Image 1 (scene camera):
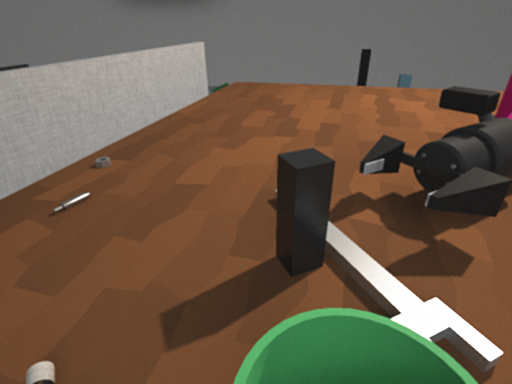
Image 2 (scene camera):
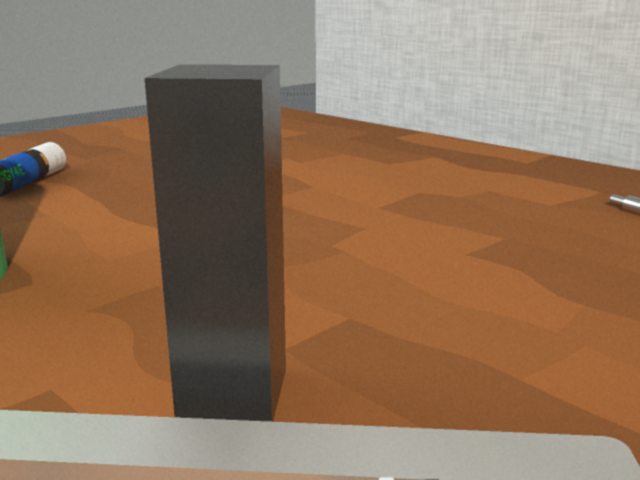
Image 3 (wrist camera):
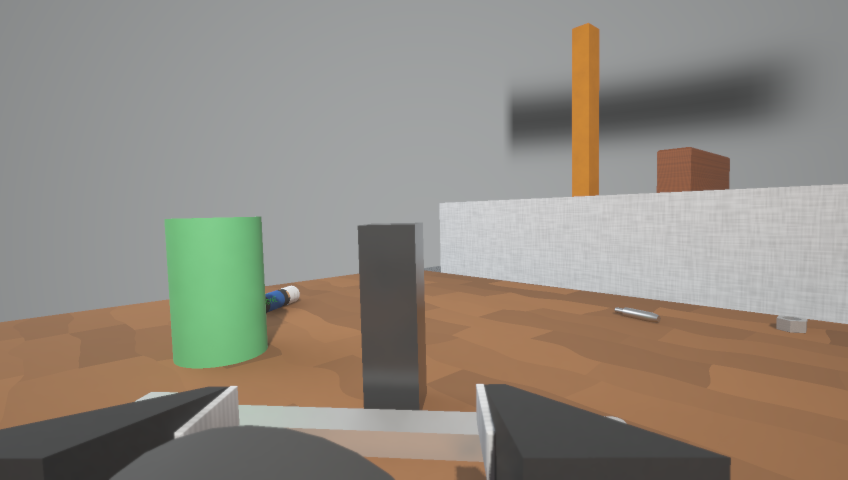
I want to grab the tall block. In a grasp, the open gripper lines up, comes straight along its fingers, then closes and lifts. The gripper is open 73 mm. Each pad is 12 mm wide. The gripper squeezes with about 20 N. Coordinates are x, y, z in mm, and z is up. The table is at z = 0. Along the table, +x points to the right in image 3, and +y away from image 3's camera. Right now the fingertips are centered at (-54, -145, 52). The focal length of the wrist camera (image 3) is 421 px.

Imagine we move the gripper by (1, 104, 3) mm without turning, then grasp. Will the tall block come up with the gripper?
Yes

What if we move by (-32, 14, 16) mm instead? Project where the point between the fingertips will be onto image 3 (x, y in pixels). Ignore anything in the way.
(265, 341)

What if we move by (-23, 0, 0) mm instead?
(282, 405)

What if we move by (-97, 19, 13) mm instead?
(85, 350)

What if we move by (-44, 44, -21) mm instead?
(267, 408)

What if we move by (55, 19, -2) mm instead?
(522, 382)

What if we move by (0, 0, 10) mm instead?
(355, 373)
